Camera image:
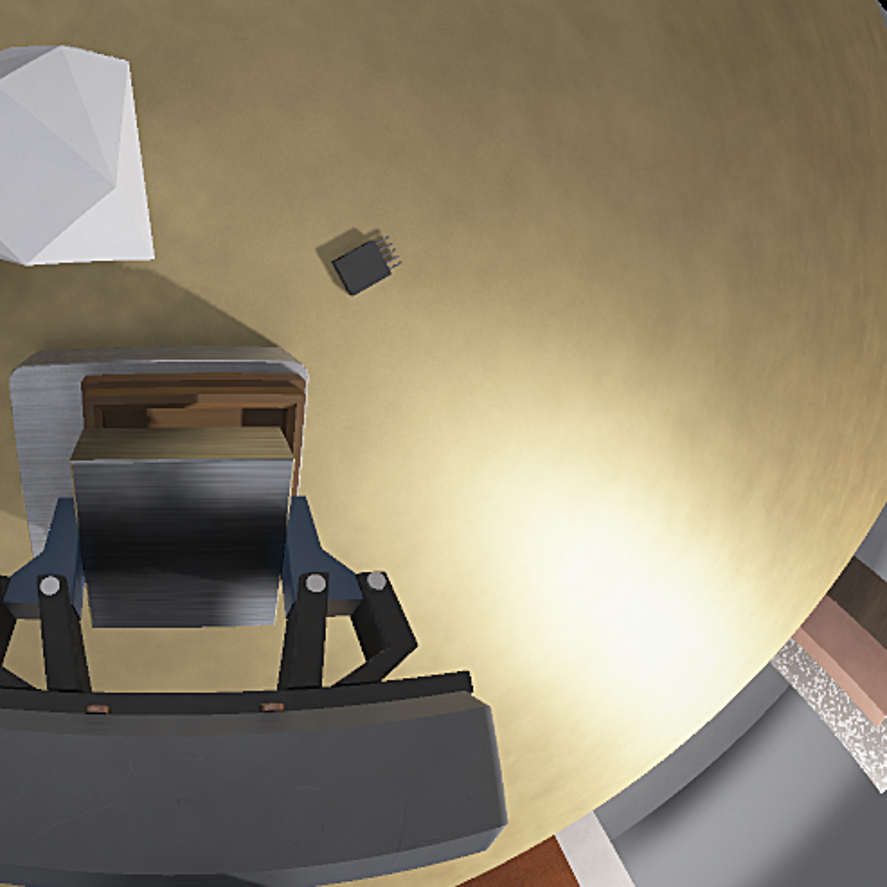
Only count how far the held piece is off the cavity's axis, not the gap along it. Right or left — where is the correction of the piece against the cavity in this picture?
Right

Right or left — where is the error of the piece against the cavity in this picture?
Left

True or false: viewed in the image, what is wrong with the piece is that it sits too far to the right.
False

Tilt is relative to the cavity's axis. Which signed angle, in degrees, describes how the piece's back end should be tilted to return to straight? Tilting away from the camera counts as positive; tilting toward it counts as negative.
-3°
